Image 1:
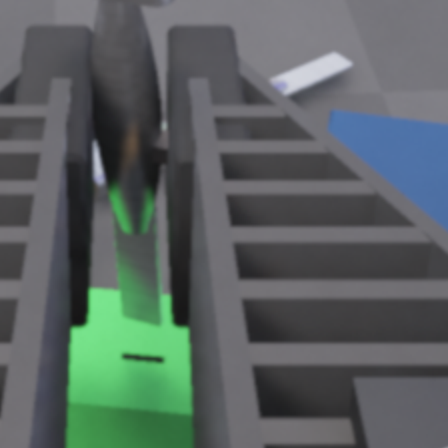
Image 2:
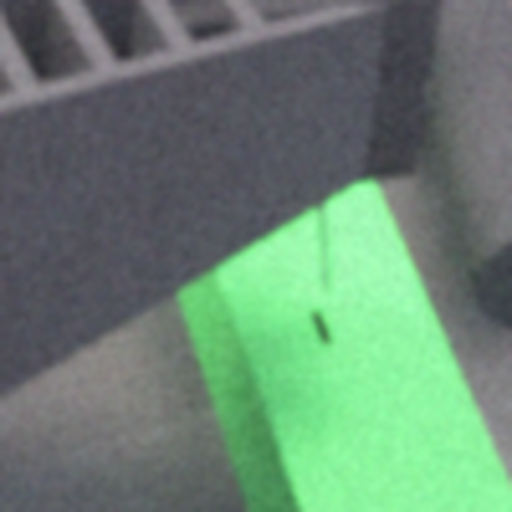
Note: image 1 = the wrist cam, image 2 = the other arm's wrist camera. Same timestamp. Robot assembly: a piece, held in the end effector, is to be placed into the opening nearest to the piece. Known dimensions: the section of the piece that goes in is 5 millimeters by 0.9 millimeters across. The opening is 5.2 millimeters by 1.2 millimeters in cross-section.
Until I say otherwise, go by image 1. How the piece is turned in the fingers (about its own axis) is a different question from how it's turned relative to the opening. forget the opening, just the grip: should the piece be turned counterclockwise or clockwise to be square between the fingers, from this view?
counterclockwise

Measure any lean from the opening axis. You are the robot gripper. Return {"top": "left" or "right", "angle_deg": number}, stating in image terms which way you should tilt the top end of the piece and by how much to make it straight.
{"top": "right", "angle_deg": 3}

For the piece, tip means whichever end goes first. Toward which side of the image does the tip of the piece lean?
Right

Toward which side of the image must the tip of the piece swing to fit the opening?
Left

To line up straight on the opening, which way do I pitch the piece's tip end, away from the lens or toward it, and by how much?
Toward the lens, 2°

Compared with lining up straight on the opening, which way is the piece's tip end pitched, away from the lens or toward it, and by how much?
Away from the lens, 2°

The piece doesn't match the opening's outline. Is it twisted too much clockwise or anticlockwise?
clockwise

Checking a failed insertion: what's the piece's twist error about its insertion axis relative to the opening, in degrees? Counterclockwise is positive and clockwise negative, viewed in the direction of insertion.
-14°
